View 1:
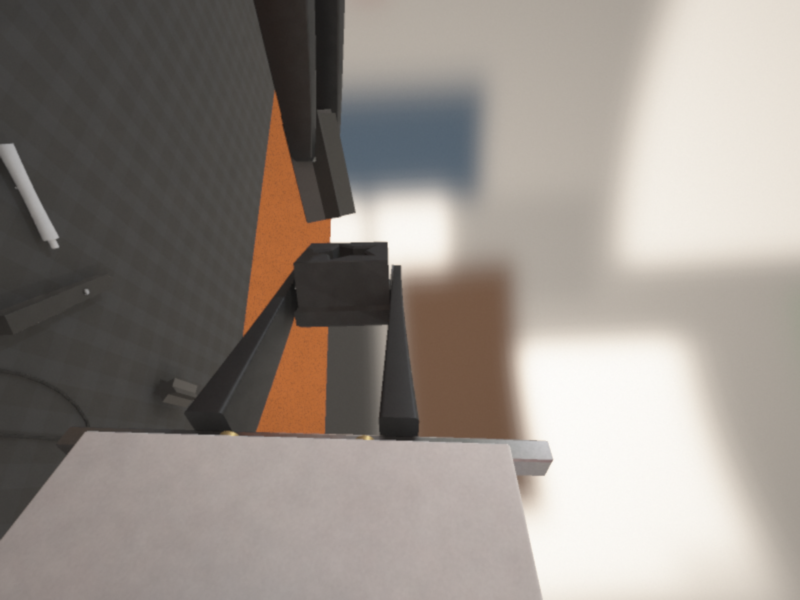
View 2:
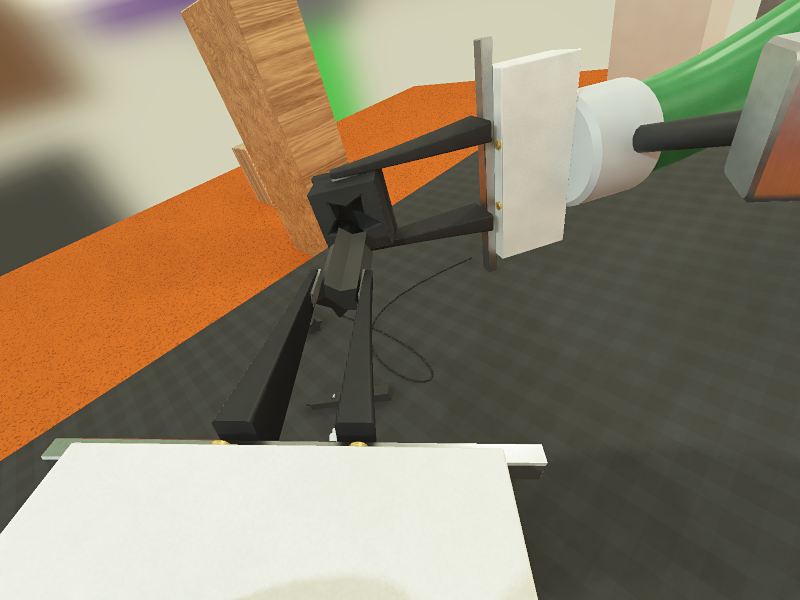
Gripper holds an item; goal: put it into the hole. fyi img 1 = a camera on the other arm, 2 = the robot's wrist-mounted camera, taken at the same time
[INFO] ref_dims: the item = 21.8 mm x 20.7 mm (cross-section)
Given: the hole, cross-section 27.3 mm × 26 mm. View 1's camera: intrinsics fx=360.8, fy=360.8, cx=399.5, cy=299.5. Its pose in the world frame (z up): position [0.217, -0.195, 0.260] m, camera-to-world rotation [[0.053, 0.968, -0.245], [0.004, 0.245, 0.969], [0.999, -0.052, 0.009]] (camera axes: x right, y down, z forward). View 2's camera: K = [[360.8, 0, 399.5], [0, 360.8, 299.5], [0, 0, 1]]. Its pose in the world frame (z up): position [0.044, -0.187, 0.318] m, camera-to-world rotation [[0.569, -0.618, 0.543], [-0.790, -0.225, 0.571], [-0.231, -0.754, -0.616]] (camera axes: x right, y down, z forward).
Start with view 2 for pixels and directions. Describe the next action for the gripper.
Tilt the item's back end 10° toward the viewer, pivoting on its tip. Roll it 22° anticlockwise, as seen from its back end. Shift the item 3 mm to the left and 5 mm toward the viewer. Then slide it straight in.
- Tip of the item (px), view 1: x=329, y=218
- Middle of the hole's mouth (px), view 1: x=345, y=250
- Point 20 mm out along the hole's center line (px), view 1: x=342, y=202
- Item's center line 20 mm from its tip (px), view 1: x=317, y=167
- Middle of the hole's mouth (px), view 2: x=351, y=221
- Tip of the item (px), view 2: x=352, y=244
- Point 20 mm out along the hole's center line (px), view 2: x=346, y=240
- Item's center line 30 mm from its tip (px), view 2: x=343, y=286
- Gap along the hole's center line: 14 mm
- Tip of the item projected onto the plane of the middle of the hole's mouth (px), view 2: x=355, y=231
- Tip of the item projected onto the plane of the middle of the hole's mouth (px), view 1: x=331, y=250
